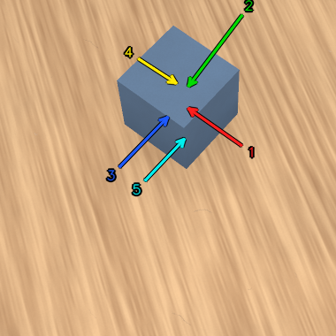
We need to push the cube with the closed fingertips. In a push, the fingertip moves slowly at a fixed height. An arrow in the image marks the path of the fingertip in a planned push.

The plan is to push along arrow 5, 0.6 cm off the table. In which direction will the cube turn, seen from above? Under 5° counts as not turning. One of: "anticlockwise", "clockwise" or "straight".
anticlockwise
